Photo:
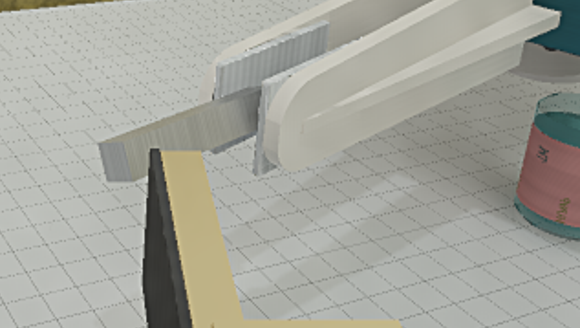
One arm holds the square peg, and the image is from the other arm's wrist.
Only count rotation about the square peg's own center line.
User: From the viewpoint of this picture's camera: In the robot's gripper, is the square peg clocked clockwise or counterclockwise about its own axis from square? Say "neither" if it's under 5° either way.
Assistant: Counterclockwise

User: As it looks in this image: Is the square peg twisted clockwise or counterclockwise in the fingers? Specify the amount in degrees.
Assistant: Counterclockwise, 25°
